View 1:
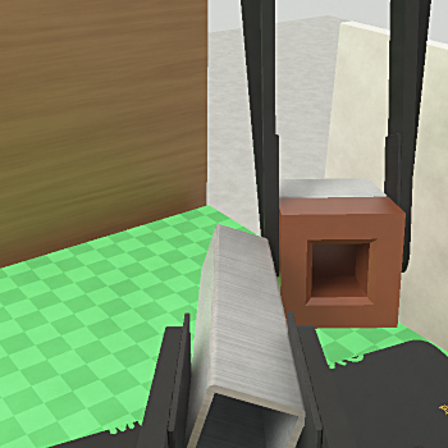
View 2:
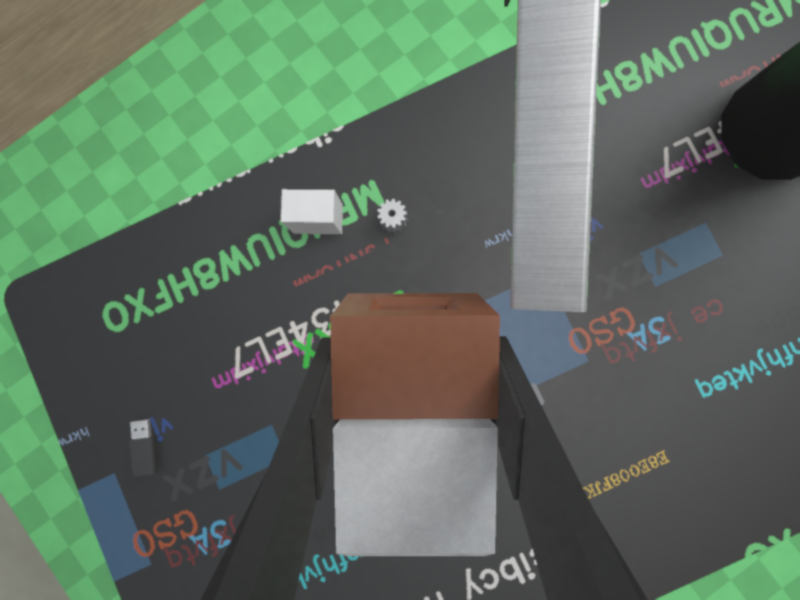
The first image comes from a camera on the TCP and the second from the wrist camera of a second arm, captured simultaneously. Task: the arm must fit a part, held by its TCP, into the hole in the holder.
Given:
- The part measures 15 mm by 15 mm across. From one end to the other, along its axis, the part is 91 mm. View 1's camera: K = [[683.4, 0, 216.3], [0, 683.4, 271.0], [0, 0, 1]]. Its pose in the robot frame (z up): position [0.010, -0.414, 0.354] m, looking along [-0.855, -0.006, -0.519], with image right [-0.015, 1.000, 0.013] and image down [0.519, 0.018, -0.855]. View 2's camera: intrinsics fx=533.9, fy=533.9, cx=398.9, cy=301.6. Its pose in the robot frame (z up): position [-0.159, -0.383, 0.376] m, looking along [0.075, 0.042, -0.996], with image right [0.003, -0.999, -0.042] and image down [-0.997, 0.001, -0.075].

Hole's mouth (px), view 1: (341, 272)
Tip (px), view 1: (234, 256)
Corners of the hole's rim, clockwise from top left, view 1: (313, 245), (371, 245), (368, 299), (311, 299)
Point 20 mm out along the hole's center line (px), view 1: (354, 298)
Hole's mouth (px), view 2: (413, 302)
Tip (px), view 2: (549, 305)
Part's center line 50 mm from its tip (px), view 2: (558, 58)
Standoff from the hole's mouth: 0 mm
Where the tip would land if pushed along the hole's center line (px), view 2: (549, 305)
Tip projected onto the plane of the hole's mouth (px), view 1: (234, 256)
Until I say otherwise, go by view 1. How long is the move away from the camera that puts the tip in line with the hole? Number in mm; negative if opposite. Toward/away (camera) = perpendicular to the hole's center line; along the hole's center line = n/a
13
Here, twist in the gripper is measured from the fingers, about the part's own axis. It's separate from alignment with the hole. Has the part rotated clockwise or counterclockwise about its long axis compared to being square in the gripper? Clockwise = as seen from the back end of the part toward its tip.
Clockwise
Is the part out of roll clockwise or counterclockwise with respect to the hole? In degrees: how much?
Clockwise, 18°
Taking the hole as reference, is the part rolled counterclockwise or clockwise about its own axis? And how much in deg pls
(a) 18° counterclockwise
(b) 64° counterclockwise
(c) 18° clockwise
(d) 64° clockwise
c
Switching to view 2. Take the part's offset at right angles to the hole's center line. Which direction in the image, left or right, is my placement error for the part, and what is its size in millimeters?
Right, 30 mm
